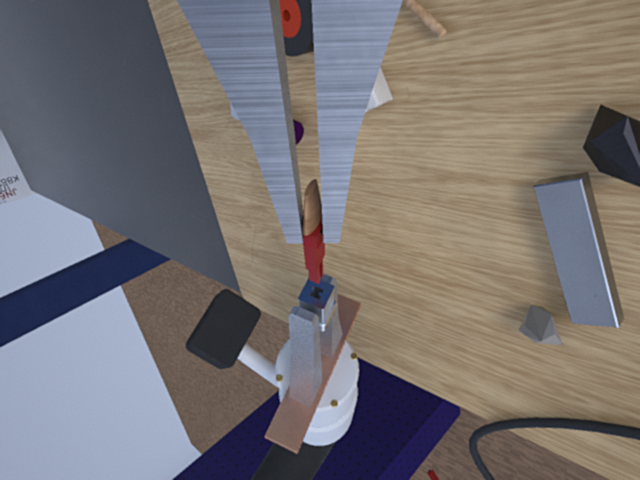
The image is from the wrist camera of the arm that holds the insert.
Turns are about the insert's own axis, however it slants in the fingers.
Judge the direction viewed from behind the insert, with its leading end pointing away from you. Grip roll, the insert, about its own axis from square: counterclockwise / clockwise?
Clockwise
